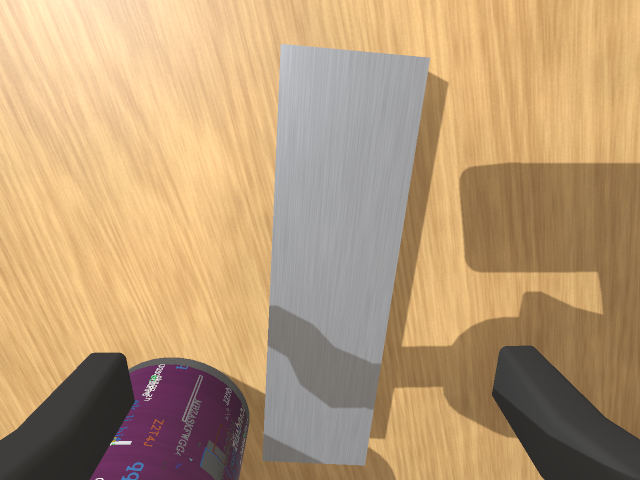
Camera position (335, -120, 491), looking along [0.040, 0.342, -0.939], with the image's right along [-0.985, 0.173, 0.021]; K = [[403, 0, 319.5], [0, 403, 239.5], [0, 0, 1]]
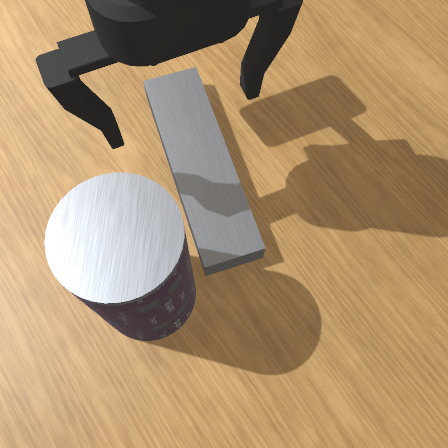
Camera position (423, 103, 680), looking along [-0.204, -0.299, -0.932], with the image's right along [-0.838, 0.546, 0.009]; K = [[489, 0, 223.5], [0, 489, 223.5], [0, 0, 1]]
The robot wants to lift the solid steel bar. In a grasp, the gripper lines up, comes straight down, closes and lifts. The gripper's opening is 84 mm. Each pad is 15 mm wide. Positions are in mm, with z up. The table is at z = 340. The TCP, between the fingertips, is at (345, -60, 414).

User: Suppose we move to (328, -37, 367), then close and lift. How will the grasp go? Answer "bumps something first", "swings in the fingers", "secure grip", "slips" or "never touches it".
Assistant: never touches it
